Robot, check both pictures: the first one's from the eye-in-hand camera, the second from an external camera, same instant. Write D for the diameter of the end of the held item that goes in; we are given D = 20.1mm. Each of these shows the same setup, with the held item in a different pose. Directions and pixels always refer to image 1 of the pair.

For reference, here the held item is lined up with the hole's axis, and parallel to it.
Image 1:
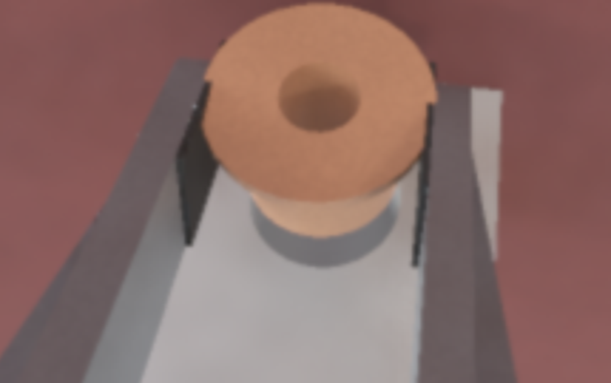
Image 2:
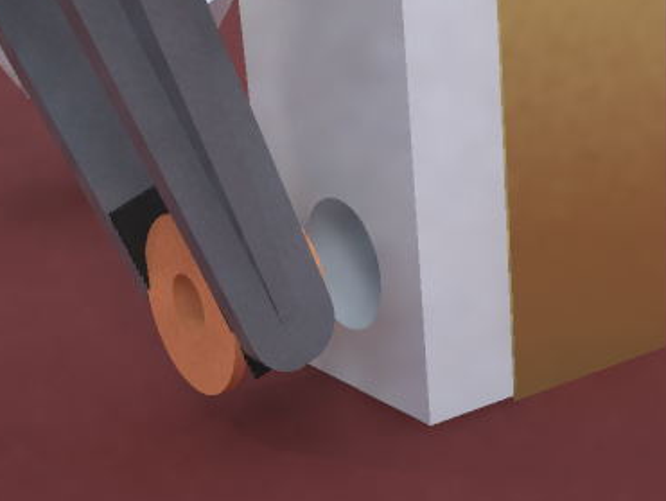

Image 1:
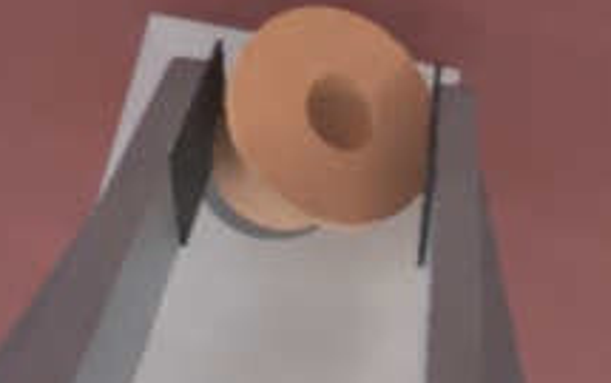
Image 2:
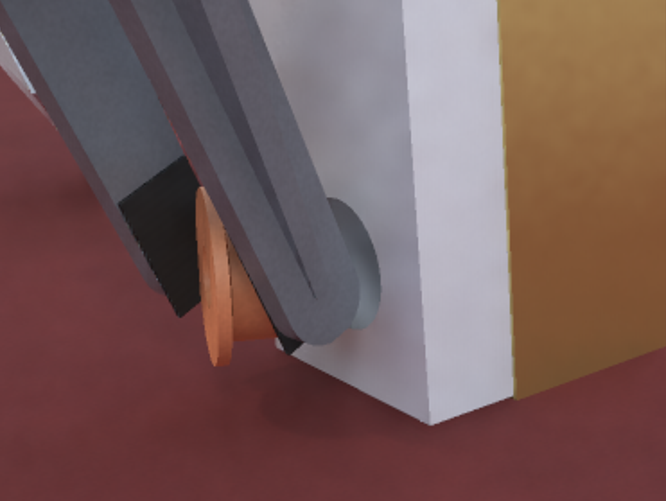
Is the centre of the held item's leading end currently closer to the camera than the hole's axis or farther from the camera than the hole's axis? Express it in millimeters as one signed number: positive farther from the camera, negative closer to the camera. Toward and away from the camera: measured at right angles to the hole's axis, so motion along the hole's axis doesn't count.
-0.1

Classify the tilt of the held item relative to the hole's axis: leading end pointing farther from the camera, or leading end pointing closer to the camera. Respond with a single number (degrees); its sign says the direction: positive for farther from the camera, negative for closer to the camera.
4

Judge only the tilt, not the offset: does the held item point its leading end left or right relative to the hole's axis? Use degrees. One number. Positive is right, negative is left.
-21

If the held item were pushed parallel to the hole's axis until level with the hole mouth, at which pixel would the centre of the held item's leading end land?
(277,167)

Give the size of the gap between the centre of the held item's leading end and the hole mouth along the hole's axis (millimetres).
3.9
